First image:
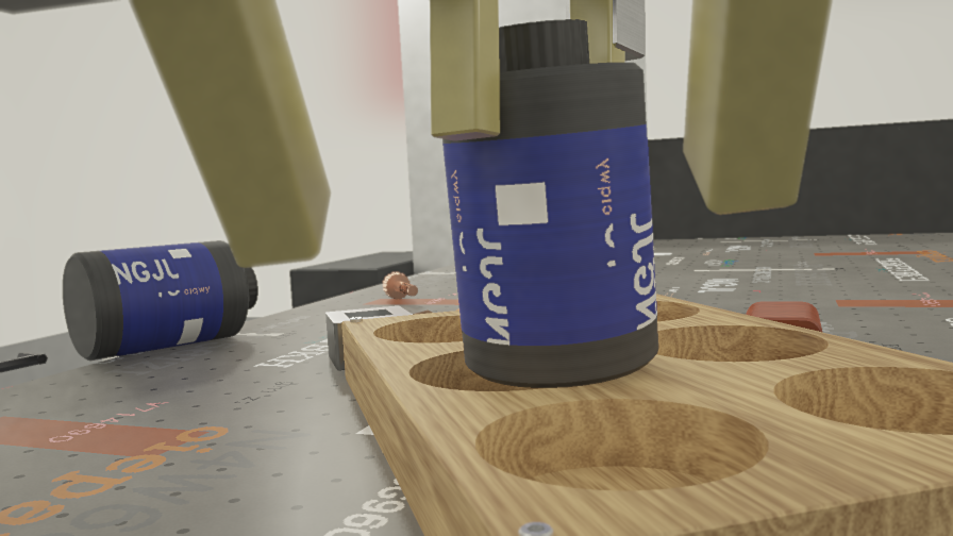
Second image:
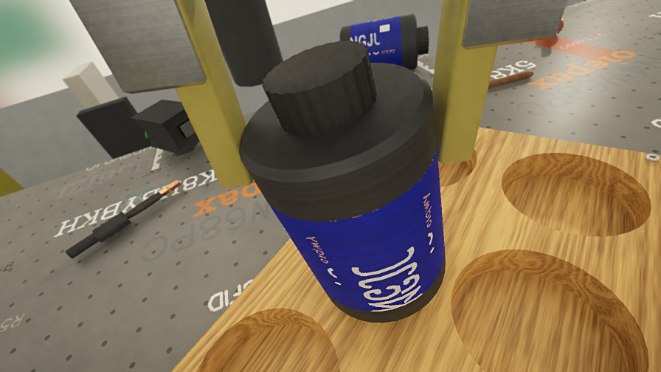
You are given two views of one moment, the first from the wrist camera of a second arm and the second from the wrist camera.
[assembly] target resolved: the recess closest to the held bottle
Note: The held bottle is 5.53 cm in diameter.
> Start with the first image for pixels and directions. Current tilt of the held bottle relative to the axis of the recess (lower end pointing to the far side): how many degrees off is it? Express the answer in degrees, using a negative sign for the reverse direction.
+5
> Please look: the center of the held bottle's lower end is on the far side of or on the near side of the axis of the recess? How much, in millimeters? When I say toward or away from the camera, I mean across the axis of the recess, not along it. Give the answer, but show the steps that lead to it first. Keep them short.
The first image: lower end at (560, 357), recess at (508, 365)
The second image: lower end at (380, 261), recess at (364, 241)
Let g be the gap along the axis, d the offset away from the first image's camera, and s the offset to the right in the first image
s ≈ 15.2 mm
In the first image it looks 1.7 mm out along the axis: 0.98 g + 0.22 d - 0.01 s = 1.7
In the second image it looks 4.9 mm across the axis (right is positive): 0.86 d + 0.51 s = 4.9
Solving: g = 2.6 mm, d = -3.3 mm
Final answer: 3.3 mm to the near side
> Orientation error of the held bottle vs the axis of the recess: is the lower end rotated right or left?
right
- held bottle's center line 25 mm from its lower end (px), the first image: (554, 272)
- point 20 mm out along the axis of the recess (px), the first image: (505, 298)
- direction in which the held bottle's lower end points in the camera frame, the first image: [0.09, 0.98, 0.18]
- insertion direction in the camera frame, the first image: [0.05, 0.99, 0.10]
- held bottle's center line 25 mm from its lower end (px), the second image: (368, 228)
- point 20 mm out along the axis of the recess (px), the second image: (359, 214)
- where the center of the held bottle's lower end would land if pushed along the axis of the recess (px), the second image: (380, 265)
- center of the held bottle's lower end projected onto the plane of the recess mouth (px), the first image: (561, 366)
